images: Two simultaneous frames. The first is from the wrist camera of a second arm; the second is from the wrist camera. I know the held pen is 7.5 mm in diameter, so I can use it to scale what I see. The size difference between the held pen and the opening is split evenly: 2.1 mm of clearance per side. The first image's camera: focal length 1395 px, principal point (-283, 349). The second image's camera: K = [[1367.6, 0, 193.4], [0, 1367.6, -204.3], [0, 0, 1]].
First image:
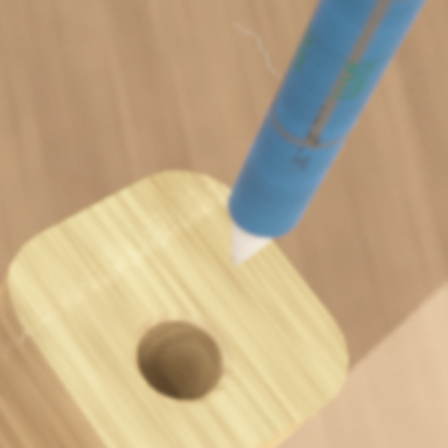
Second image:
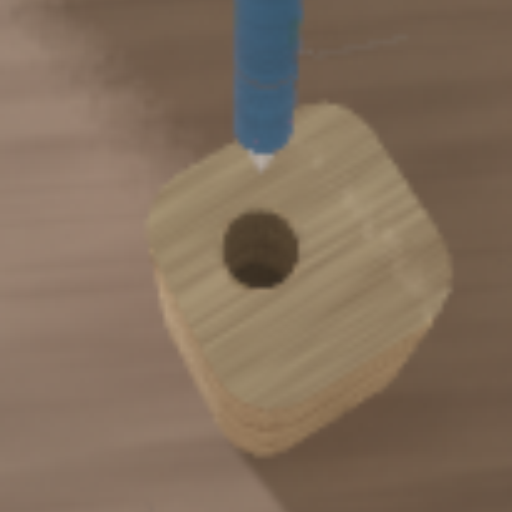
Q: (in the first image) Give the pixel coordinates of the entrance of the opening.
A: (181, 357)
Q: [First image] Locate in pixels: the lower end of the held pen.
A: (235, 263)
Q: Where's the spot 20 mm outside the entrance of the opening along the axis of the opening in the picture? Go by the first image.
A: (234, 296)
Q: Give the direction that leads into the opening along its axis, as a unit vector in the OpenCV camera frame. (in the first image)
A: [-0.01, 0.38, 0.93]
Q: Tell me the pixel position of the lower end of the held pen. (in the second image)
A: (260, 169)
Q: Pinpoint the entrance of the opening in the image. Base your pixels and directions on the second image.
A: (260, 247)
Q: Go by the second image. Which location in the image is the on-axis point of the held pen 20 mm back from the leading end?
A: (264, 103)
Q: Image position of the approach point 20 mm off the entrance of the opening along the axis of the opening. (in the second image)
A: (263, 214)
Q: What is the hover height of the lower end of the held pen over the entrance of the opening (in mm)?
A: 29.9
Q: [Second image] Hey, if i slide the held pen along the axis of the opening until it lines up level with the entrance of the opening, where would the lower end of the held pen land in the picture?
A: (257, 224)
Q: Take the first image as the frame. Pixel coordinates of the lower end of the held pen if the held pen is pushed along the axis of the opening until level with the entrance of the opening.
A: (156, 360)
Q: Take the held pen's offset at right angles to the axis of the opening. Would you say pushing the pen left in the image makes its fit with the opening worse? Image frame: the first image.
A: Yes
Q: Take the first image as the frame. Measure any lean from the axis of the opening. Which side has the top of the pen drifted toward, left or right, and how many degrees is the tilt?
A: Left, 7°
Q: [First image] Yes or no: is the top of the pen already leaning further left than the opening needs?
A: yes
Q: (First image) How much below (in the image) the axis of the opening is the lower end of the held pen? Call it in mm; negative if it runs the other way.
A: 0.4
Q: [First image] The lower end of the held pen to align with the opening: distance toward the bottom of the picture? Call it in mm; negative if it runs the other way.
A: -0.4
